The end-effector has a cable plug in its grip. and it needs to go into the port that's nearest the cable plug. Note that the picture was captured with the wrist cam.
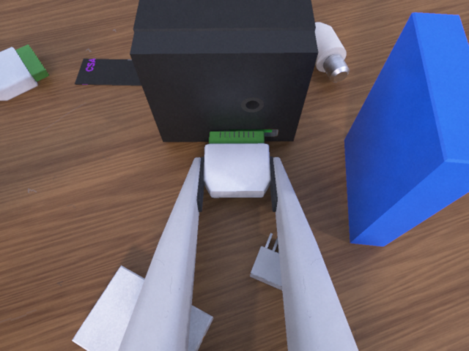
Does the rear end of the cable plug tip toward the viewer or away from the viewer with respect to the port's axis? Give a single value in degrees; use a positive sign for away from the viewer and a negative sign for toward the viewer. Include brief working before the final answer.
If it were straight, the cable plug would be seen about 55° from end-on
It's seen about 55° from end-on
Its rear end leans 55 - 55 = 0°
Answer: 0
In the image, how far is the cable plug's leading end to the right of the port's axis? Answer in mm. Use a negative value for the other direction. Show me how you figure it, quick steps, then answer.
Leading end at (236, 134), port at (250, 132)
Gap along the axis ≈ 1.6 mm
Pushed straight in, it lands at (236, 131)
Its miss has a component of 13.9 px to the left
Scale that way ≈ 1.93 px/mm
Offset = 13.9 / 1.93 = 7.2 mm
Answer: -7.2
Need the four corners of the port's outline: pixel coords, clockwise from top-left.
(223, 129), (278, 129), (277, 136), (223, 136)
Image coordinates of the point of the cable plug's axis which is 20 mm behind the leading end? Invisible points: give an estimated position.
(237, 168)
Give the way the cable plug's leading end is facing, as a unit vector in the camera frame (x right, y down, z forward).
[0.00, -0.89, 0.46]
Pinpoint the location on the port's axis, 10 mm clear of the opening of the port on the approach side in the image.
(251, 149)
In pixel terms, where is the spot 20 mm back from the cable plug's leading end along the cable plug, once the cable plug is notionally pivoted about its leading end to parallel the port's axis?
(236, 168)
